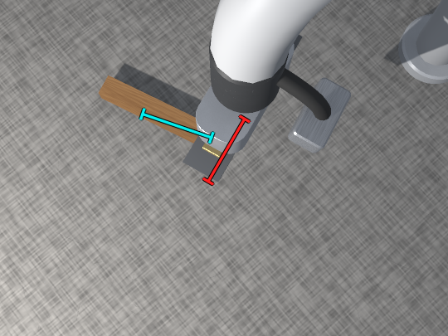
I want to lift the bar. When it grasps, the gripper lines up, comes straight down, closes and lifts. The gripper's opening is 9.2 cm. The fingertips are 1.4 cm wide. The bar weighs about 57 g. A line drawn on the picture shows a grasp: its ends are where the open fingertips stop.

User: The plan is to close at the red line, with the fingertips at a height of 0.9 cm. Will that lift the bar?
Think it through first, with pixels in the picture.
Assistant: Open fingertips: [208, 181] and [244, 118]
Way in: clear.
Between the pads: nothing. They close 0.4 cm to the side of it.
Answer: No
